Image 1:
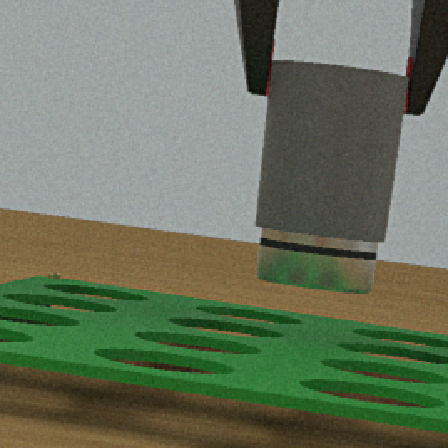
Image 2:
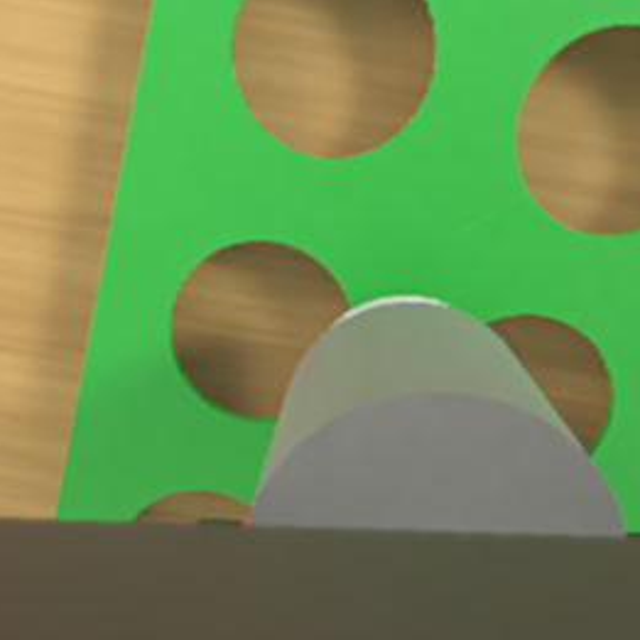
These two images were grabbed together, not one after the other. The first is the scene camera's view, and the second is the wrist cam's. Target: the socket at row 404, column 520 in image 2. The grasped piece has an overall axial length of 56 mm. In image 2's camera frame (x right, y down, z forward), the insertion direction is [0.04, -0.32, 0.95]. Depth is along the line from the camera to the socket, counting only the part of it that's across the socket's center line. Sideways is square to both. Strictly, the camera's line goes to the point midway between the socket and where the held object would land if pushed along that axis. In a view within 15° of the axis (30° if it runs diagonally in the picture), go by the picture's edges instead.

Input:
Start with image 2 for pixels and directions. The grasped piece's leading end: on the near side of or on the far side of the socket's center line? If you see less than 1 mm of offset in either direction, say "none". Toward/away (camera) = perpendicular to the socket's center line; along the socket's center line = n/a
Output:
near side
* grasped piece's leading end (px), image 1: [313, 285]
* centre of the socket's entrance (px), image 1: [225, 327]
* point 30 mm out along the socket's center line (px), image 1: [240, 212]
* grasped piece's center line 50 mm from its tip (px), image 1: [337, 93]
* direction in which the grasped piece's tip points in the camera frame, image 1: [-0.13, 0.99, -0.06]
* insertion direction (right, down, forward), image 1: [-0.13, 0.99, -0.05]
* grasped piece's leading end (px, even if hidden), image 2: [402, 393]
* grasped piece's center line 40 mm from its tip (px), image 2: [420, 503]
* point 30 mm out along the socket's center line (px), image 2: [557, 471]
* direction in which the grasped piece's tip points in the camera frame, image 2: [0.03, -0.33, 0.94]
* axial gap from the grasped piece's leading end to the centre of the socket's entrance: 14.1 mm
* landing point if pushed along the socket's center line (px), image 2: [398, 369]
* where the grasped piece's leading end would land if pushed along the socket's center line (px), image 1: [306, 339]
